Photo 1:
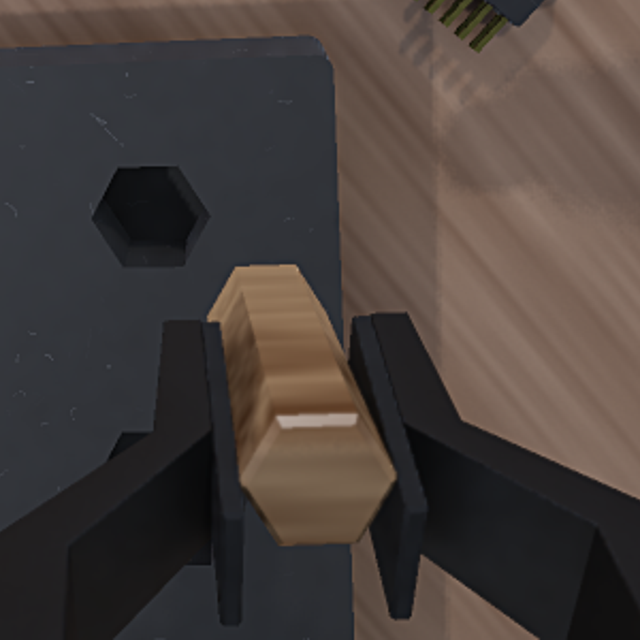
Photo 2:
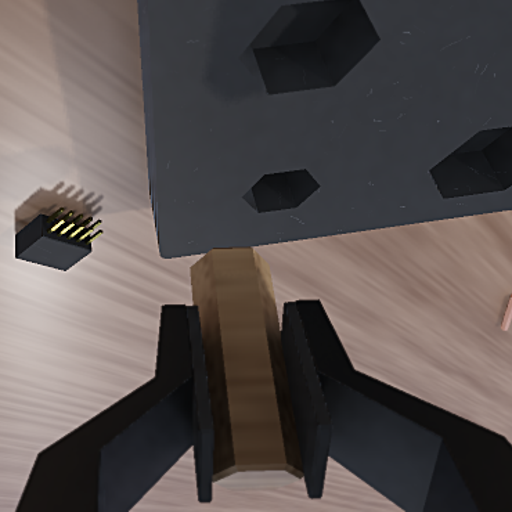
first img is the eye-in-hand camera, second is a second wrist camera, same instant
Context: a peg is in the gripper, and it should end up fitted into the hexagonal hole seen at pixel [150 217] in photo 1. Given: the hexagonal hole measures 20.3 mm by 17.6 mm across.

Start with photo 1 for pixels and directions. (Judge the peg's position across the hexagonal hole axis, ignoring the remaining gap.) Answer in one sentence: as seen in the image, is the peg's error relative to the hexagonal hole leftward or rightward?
Its error is rightward.

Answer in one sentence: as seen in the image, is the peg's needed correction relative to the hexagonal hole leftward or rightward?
Its needed correction is leftward.

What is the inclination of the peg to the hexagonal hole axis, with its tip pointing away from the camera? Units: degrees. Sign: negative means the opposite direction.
-1

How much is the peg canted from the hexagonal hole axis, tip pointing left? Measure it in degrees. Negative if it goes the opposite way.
+6

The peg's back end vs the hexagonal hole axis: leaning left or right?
Right

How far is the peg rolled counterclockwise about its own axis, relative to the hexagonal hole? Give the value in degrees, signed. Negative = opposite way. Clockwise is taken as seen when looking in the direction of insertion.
-1

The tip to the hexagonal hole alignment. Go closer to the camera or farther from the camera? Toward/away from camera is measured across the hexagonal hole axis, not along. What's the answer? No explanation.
Closer

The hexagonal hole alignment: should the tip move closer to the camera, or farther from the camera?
Closer
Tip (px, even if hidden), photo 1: (265, 312)
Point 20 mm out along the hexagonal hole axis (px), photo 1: (139, 260)
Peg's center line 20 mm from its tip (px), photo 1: (286, 378)
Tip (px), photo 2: (229, 262)
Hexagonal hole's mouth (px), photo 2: (281, 191)
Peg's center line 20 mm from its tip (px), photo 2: (240, 352)
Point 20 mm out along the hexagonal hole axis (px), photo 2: (304, 263)
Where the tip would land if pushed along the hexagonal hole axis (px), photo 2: (210, 184)
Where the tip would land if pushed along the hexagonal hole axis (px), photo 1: (262, 260)
